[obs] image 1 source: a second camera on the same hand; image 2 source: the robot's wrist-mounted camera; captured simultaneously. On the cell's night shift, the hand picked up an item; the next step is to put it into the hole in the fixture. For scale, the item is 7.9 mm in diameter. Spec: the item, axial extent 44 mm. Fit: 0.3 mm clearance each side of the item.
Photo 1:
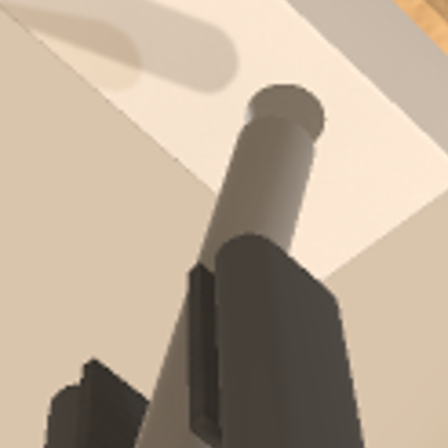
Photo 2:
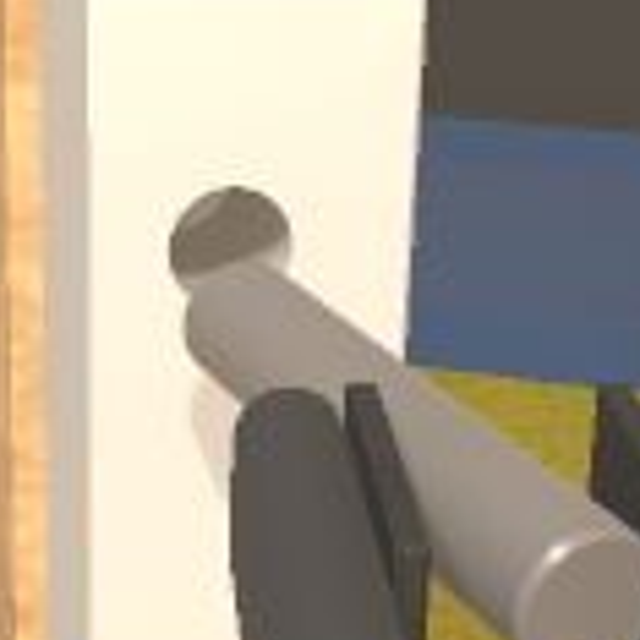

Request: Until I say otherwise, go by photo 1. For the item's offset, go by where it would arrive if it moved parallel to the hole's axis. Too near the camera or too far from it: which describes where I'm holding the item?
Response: Too near the camera.

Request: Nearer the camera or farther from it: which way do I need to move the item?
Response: Farther from it.

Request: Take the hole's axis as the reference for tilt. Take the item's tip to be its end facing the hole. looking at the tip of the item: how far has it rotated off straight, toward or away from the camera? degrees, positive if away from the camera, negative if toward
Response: -7°

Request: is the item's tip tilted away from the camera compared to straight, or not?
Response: no

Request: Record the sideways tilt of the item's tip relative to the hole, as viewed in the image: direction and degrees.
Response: Right, 7°

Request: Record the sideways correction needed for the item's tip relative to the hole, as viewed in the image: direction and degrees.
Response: Left, 7°
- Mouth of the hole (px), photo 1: x=284, y=118
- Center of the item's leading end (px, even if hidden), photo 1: x=276, y=145
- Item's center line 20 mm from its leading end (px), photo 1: x=235, y=283
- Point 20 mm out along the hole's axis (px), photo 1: x=273, y=229
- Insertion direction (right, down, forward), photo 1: [0.12, -0.54, 0.83]
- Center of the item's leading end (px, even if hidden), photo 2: x=237, y=317
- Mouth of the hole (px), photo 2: x=230, y=249
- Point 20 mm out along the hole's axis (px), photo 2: x=302, y=345
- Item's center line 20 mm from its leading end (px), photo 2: x=372, y=427
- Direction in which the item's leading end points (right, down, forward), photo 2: [-0.32, -0.40, 0.86]
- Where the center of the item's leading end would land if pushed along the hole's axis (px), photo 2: x=209, y=276
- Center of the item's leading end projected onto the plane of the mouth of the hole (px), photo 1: x=281, y=99

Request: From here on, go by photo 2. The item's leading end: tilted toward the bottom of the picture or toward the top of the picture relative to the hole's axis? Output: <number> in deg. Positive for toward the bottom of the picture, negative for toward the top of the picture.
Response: -1

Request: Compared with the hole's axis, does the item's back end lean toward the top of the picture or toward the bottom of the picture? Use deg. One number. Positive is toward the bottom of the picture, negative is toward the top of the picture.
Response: 1
